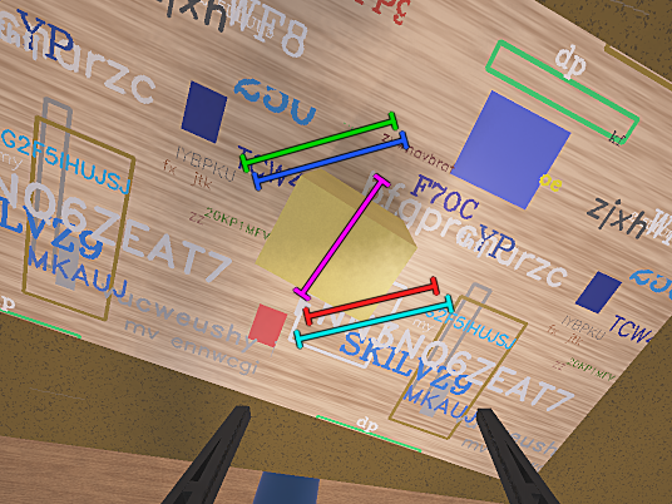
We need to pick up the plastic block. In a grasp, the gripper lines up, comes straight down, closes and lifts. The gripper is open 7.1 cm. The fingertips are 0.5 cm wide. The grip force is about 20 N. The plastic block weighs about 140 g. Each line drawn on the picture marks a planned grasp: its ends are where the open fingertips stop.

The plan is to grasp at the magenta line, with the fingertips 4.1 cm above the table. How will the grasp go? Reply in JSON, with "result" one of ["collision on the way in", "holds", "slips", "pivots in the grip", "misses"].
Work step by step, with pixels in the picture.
Open fingertips: (301, 294) and (381, 180)
Way in: clear.
The fingers overlap it by 2.3 cm from their tips.
Width at the pads: 4.3 cm
Once gripped, the pads press on it head-on.
Weight: about 140 g
Center of mass: (340, 238), 0.2 cm horizontally from the middle of where it's gripped
The pads can hold that.
Answer: {"result": "holds"}
